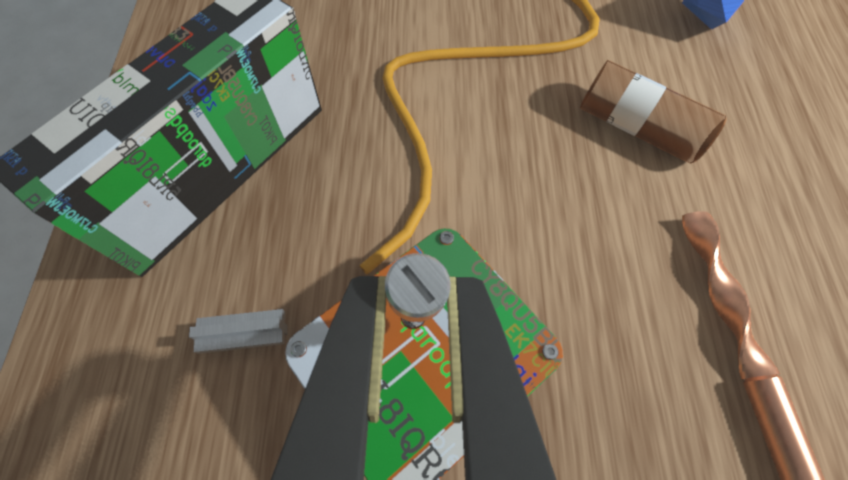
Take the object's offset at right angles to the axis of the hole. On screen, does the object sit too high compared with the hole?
No
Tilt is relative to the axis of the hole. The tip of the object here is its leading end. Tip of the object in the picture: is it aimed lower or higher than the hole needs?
higher
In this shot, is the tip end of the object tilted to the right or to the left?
It's tilted to the left.
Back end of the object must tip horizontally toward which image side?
Left
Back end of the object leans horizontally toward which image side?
Right
